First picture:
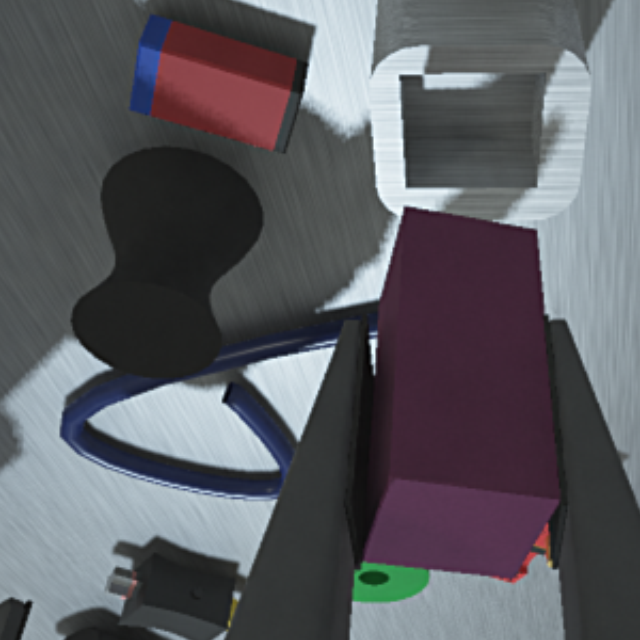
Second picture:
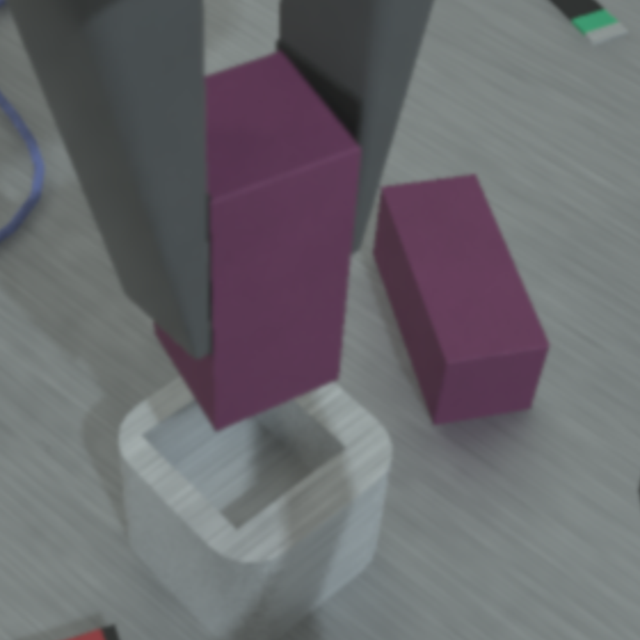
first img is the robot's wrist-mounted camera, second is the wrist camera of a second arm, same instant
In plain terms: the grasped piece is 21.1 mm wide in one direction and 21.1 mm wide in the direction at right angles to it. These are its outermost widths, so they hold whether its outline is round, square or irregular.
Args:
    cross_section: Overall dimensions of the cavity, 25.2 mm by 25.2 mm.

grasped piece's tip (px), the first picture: [455, 264]
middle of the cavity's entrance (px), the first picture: [472, 134]
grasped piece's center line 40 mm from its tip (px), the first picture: [456, 475]
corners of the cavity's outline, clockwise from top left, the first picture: [399, 74], [546, 72], [537, 187], [405, 189]
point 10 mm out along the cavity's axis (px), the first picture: [473, 168]
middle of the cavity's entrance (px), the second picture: [243, 441]
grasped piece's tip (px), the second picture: [245, 357]
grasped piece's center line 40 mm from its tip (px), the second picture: [246, 170]
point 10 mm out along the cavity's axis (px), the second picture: [244, 407]
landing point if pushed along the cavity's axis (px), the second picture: [243, 465]
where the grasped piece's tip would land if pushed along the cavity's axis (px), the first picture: [453, 151]
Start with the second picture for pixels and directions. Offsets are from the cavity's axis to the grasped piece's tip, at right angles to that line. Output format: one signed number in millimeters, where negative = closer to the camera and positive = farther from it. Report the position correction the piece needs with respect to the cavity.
5.1
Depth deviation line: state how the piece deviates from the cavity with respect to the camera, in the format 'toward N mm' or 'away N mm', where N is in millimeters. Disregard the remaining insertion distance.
toward 5.1 mm
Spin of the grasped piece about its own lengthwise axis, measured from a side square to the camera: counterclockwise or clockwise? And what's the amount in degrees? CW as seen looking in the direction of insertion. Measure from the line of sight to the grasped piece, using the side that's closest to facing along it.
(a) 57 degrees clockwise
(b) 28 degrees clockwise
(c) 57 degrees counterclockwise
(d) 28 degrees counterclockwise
d
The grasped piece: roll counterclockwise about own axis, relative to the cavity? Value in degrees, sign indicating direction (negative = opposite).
-14
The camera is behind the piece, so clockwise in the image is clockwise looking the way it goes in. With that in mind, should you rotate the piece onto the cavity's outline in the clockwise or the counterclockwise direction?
Rotate it in the counterclockwise direction.
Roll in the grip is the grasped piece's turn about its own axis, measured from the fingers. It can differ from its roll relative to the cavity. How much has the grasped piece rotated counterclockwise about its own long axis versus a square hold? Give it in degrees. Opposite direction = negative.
-14
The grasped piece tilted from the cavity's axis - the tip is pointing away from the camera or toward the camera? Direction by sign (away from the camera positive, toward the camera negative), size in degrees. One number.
0
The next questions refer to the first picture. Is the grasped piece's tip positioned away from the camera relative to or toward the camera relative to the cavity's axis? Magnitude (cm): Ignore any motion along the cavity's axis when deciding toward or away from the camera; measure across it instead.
away, 0.36 cm
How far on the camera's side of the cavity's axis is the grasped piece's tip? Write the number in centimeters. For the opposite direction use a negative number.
-0.36
